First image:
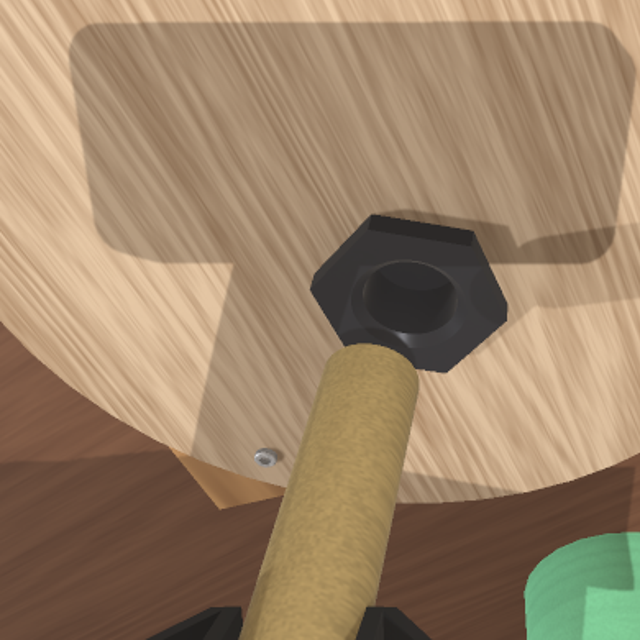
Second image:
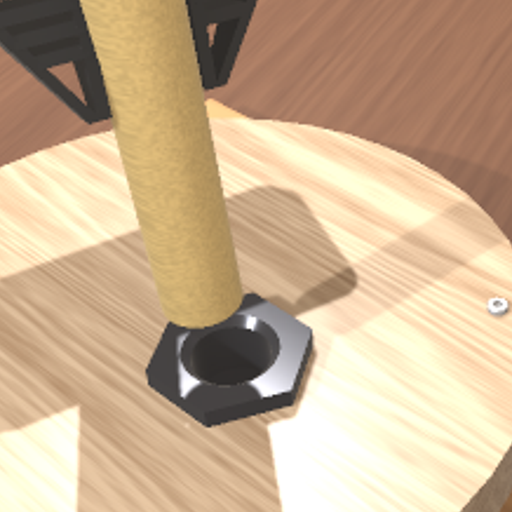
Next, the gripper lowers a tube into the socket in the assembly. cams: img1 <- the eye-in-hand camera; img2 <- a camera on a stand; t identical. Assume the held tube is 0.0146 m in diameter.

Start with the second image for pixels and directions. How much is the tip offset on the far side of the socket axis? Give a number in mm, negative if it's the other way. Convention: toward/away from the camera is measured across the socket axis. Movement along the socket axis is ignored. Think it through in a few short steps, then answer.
The second image: tip at (202, 298), socket at (230, 349)
The first image: tip at (371, 379), socket at (409, 305)
Let g be the gap along the axis, d the offset away from the second image's camera, and s the offset to the right in the second image
s ≈ -3.5 mm
In the second image it looks 9.7 mm out along the axis: 0.71 g + 0.7 d + 0.01 s = 9.7
In the first image it looks 11.9 mm out along the axis: 0.66 g - 0.75 d + 0.08 s = 11.9
Solving: g = 15.9 mm, d = -2.2 mm
Answer: -2.2
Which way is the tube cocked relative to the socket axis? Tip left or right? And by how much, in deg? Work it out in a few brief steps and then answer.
Tip at (202, 298)
50 mm back along its center line: (144, 52)
If it were straight, that would be at (159, 49)
The difference has a component of 14.6 px left
At about 6.88 px/mm, that's 14.6 / 6.88 = 2.1 mm
Its back end leans asin(2.1 / 50) = 2° that way, so its tip points right
Answer: 2 degrees right
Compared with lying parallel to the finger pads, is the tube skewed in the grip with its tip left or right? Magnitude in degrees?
4 degrees right
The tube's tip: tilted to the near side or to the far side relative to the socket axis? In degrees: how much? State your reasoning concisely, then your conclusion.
Tip at (202, 298)
50 mm back along its center line: (144, 52)
If it were straight, that would be at (159, 49)
The difference has a component of 0.8 px to the near side
At about 3.49 px/mm, that's 0.8 / 3.49 = 0.2 mm
Its back end leans asin(0.2 / 50) = 0° that way
Answer: 0 degrees
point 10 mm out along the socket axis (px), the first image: (402, 347)
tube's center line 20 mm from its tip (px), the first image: (344, 483)
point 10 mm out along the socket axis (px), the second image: (224, 310)
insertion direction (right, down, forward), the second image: [0.02, 0.73, 0.69]
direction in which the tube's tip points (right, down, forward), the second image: [0.06, 0.72, 0.69]
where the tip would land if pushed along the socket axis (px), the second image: (213, 360)
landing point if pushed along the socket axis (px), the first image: (385, 310)
